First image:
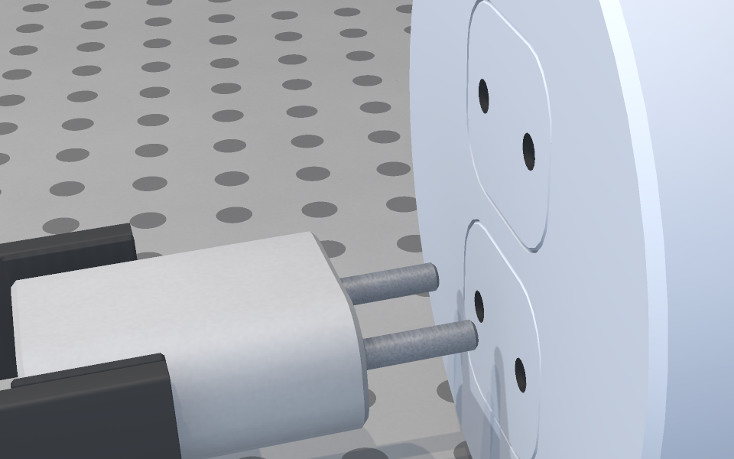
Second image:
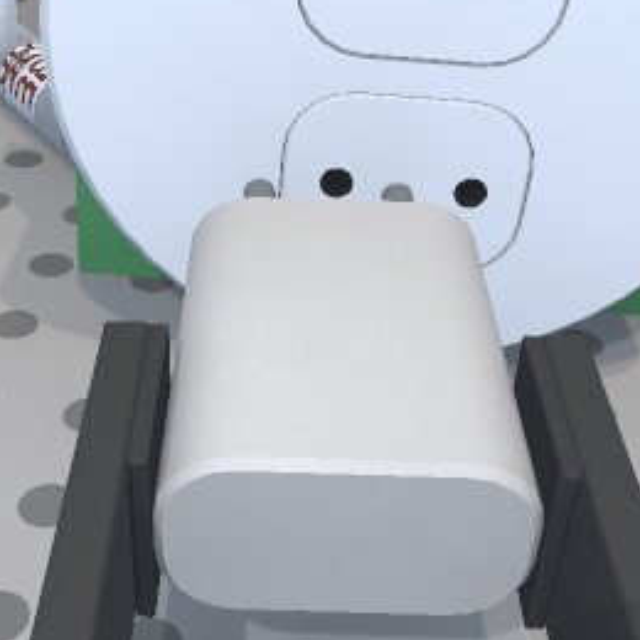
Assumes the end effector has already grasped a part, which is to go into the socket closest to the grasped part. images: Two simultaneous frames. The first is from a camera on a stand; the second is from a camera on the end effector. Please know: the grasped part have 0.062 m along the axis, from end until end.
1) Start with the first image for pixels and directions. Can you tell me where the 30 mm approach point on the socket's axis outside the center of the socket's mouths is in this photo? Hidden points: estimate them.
(288,368)
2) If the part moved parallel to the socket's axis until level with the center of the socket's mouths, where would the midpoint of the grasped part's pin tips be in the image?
(476,301)
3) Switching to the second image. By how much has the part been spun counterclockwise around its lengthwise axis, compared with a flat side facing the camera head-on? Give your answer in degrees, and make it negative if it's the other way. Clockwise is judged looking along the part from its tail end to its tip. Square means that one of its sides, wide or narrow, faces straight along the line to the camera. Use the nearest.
-6
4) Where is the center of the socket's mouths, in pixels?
(403,188)
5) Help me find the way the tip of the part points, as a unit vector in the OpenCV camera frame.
[0.02, -0.54, 0.84]
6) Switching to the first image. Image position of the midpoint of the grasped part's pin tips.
(454,304)
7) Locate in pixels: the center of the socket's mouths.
(499,339)
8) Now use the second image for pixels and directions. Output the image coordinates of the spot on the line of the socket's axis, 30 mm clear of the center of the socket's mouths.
(421,309)
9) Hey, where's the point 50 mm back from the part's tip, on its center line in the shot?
(341,450)
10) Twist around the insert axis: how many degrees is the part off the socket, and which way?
2°, counterclockwise
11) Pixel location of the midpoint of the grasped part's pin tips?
(328,192)
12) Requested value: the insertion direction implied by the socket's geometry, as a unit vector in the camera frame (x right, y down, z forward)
[0.04, -0.50, 0.86]
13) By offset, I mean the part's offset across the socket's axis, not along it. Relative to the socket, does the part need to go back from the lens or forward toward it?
Back from the lens, 2.2 mm.
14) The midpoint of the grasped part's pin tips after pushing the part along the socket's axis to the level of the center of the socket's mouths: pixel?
(327,180)
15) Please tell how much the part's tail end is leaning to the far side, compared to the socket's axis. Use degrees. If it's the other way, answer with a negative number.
+2
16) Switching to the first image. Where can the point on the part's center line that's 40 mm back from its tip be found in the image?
(183,353)
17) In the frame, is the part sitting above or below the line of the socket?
Above
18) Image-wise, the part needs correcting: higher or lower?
Lower
